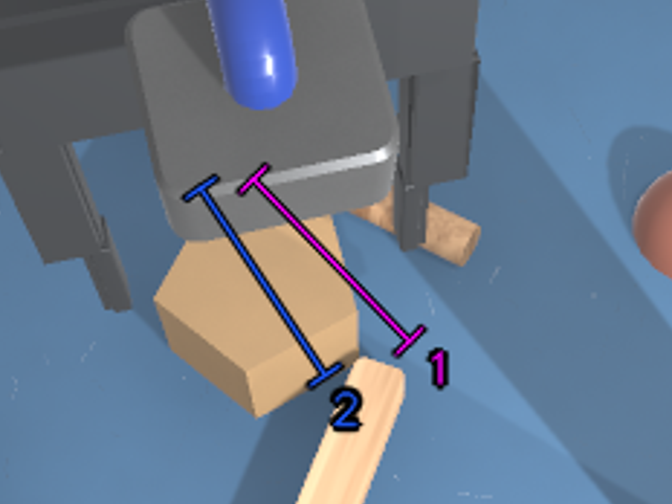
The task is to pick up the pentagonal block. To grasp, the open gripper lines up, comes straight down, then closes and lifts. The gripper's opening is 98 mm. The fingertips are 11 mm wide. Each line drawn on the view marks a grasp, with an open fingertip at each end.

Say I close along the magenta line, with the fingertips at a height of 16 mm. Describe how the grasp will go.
It slips out as the fingers close.
